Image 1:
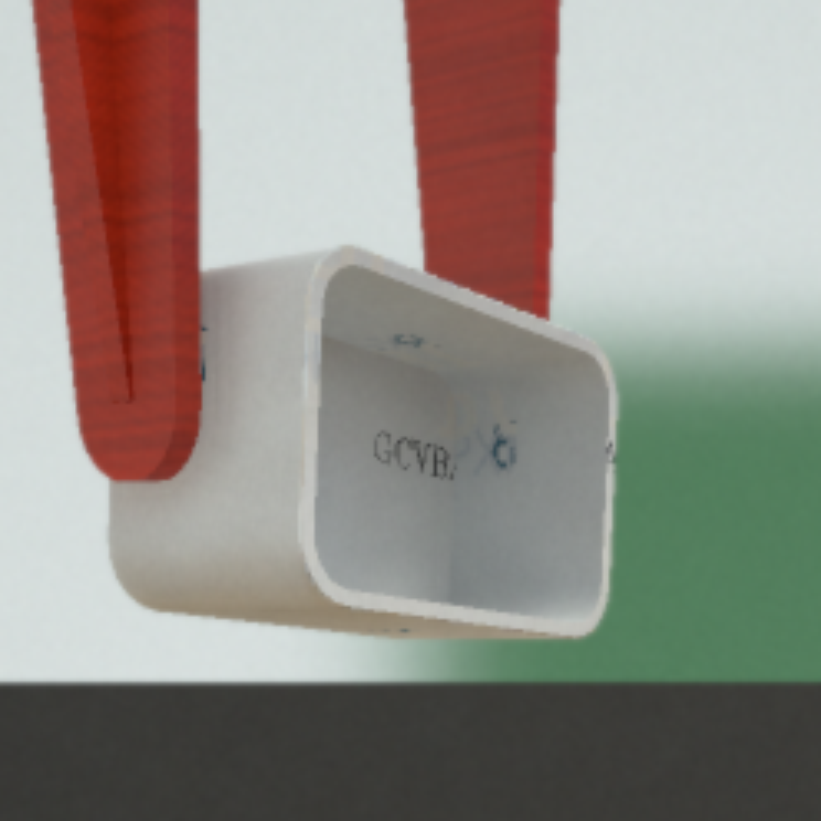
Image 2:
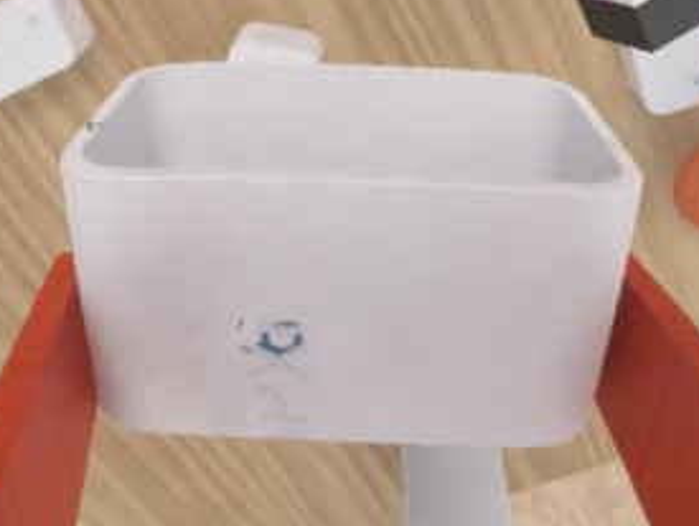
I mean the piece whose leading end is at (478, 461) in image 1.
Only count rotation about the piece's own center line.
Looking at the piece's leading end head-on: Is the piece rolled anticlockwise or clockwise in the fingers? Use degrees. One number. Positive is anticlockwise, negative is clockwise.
-6
